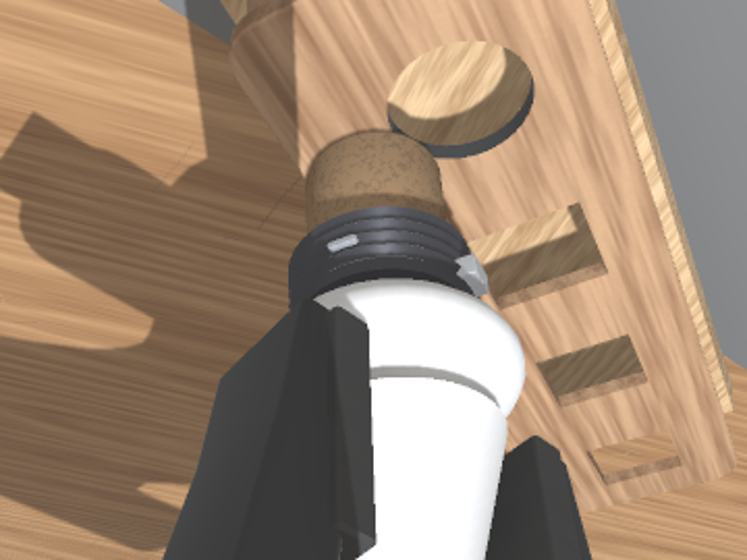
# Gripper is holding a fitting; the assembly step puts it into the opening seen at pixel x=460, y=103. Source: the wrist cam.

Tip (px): (372, 180)
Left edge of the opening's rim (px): (387, 116)
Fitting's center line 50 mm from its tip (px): (394, 472)
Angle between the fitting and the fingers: 13°
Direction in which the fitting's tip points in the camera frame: [-0.02, -0.87, 0.49]
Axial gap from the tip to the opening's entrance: 1 mm
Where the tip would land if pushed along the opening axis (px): (372, 175)
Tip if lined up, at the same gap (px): (460, 107)
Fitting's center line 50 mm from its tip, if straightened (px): (401, 468)
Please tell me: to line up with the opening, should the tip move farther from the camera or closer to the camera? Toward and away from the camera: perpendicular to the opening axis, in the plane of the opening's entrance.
Closer
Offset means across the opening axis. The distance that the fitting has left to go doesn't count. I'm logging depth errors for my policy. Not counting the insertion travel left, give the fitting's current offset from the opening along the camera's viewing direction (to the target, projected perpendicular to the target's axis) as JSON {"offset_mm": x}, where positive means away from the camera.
{"offset_mm": 11}
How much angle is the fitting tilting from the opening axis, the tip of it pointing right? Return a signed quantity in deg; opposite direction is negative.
1
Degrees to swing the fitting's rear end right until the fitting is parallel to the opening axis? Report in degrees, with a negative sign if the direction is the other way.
1
